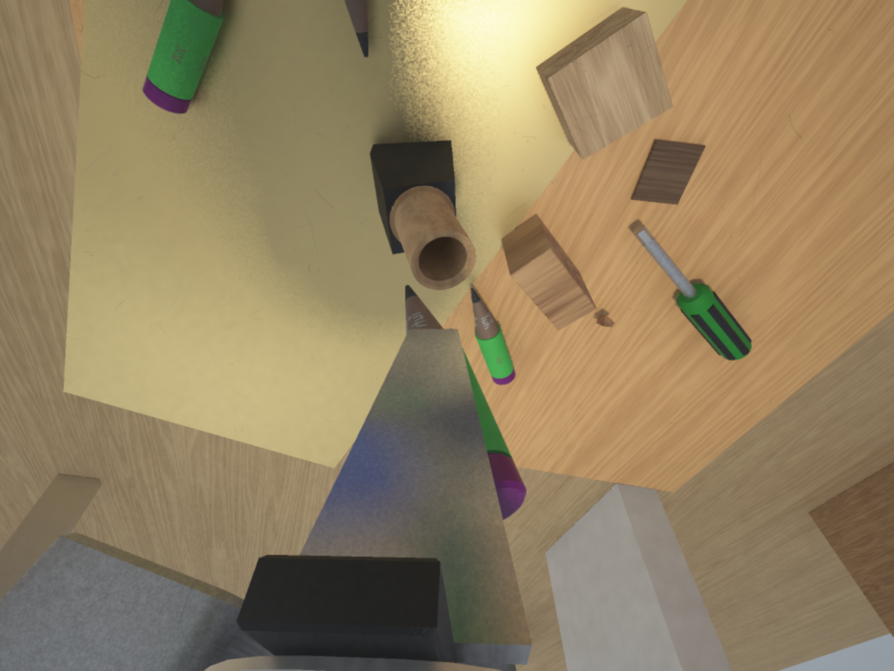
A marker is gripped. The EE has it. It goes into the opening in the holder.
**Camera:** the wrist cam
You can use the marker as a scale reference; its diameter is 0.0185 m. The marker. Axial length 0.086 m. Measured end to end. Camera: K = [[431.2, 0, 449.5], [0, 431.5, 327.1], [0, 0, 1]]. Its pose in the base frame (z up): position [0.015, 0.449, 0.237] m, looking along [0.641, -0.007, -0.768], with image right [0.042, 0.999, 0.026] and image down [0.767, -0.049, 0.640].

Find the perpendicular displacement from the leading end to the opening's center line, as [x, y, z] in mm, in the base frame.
[-2.5, 15.5, -3.7]
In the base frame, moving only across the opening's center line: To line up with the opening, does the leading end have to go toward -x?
yes
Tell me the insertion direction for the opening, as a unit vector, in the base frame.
[0.00, -0.23, -0.97]
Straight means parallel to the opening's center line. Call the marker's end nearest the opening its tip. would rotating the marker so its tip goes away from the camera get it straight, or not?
yes
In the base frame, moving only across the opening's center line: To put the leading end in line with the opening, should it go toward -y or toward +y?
+y
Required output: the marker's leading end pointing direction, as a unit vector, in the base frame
[-0.03, -0.25, -0.97]
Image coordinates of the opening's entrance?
(444, 261)
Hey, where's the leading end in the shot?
(407, 287)
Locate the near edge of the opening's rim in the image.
(436, 240)
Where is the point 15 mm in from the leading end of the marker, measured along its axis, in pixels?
(416, 312)
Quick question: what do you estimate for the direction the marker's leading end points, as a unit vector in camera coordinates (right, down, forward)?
[-0.28, -0.63, 0.73]
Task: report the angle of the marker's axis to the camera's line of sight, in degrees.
36
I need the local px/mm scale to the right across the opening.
2.6
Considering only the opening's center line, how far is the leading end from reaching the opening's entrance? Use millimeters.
9 mm
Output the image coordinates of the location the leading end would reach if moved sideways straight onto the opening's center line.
(449, 273)
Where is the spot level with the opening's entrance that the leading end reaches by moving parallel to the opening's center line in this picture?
(403, 274)
